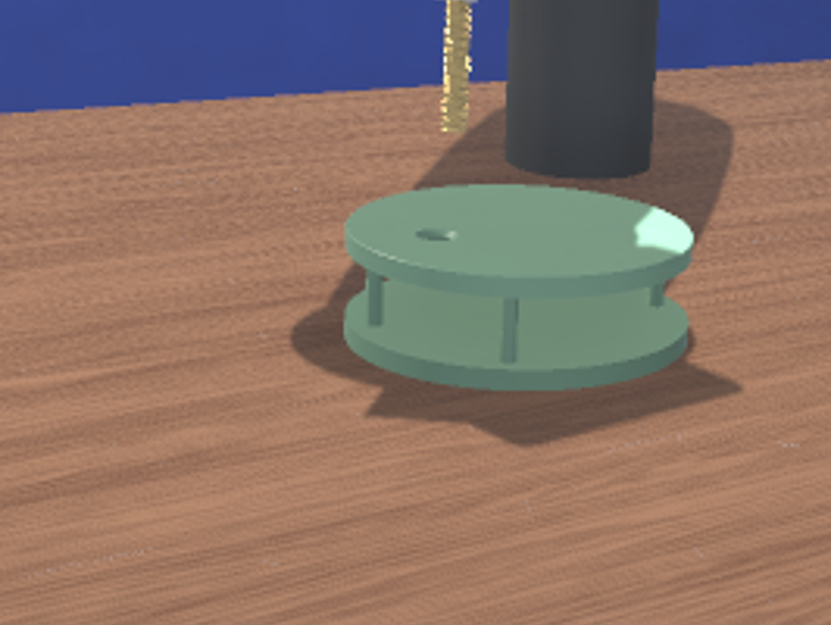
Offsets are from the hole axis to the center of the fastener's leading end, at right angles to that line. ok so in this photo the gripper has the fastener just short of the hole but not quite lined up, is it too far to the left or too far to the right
too far to the right

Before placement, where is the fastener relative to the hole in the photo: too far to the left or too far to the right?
It's too far to the right.

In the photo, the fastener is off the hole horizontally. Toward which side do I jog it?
The left side
